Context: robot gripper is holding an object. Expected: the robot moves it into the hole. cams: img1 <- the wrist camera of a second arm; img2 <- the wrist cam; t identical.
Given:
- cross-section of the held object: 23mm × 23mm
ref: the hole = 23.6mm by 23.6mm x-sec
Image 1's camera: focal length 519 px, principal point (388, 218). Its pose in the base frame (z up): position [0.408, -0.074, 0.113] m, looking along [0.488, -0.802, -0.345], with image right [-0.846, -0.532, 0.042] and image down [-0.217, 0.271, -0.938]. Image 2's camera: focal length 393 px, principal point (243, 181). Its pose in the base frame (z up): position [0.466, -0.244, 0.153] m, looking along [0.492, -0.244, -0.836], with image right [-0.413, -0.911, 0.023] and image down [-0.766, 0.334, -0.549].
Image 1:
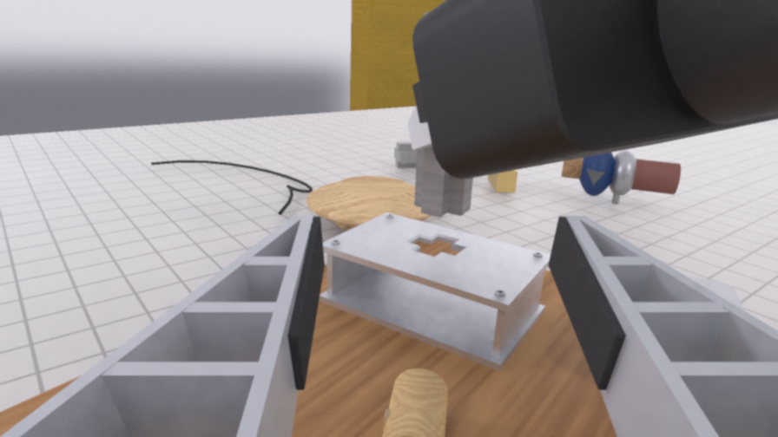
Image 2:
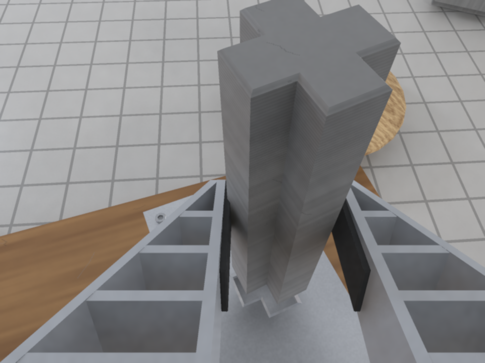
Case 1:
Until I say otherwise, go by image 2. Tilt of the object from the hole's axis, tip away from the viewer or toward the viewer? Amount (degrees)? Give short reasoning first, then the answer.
Tip at (272, 264)
50 mm back along its center line: (288, 173)
If it were straight, that would be at (293, 171)
The difference has a component of 3.2 px toward the viewer
At about 4.05 px/mm, that's 3.2 / 4.05 = 0.8 mm
Its back end leans asin(0.8 / 50) = 1° that way, so its tip points away from the viewer
Answer: Away, 1 deg
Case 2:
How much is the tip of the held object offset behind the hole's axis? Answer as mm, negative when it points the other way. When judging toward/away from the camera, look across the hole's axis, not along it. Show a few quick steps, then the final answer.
Image 2: tip at (272, 264), hole at (269, 276)
Image 1: tip at (442, 208), hole at (435, 244)
Let g be the gap along the axis, d the offset away from image 2's camera, and s the offset to the right in image 2
s ≈ 0.2 mm
In image 2 it looks 3.8 mm out along the axis: 0.35 g + 0.94 d = 3.8
In image 1 it looks 16.2 mm out along the axis: 0.92 g + 0.35 d + 0.17 s = 16.2
Solving: g = 18.7 mm, d = -2.9 mm
Answer: -2.9
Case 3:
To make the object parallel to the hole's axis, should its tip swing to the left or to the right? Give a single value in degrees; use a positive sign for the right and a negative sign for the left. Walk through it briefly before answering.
Tip at (272, 264)
50 mm back along its center line: (288, 173)
If it were straight, that would be at (293, 171)
The difference has a component of 4.9 px to the left
At about 5.02 px/mm, that's 4.9 / 5.02 = 1.0 mm
Its back end leans asin(1.0 / 50) = 1° that way, so its tip points to the right
Answer: -1
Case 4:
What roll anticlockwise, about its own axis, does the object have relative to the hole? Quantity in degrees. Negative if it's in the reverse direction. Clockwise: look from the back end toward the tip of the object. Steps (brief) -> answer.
Across its tip, its midline runs from (241, 279) to (303, 249)
Matched to the hole, that would run from (240, 278) to (304, 251)
So it's rolled about 3° anticlockwise
Answer: 3
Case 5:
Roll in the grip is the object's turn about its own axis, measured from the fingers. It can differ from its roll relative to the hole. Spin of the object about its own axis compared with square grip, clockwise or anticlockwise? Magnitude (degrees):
Anticlockwise, 27 deg
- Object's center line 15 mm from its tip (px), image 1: (444, 176)
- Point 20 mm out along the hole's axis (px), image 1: (439, 203)
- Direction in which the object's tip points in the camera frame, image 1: [-0.03, 0.93, 0.36]
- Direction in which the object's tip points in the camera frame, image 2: [0.00, 0.54, 0.84]
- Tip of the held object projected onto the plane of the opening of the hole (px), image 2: (268, 284)
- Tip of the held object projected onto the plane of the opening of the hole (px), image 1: (438, 246)
